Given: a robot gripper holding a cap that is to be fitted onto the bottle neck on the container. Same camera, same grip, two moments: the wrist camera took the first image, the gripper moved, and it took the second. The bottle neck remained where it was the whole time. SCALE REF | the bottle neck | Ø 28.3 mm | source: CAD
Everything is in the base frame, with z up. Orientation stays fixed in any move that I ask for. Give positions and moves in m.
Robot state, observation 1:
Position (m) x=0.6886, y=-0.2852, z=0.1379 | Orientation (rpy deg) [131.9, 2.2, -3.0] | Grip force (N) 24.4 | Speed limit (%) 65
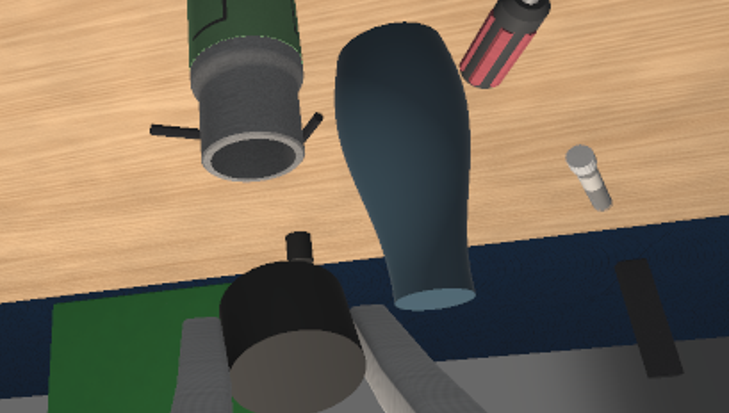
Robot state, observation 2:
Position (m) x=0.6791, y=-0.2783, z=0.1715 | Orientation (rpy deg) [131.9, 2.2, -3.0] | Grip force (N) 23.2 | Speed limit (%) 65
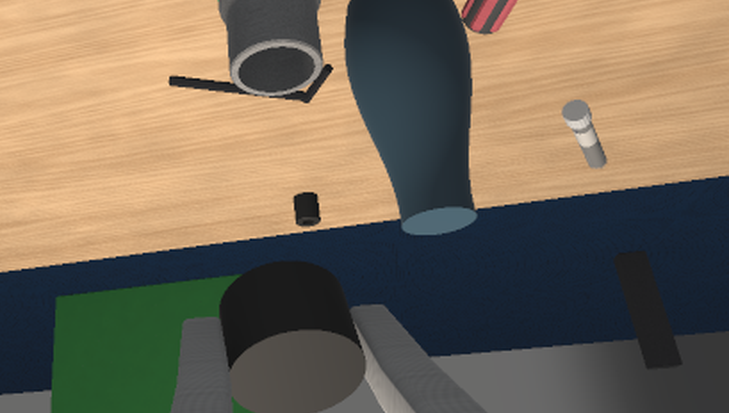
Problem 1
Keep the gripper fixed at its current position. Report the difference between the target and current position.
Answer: x=0.0000, y=0.0000, z=0.0000
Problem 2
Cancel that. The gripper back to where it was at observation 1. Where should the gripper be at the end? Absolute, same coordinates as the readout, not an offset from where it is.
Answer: x=0.6886, y=-0.2852, z=0.1379
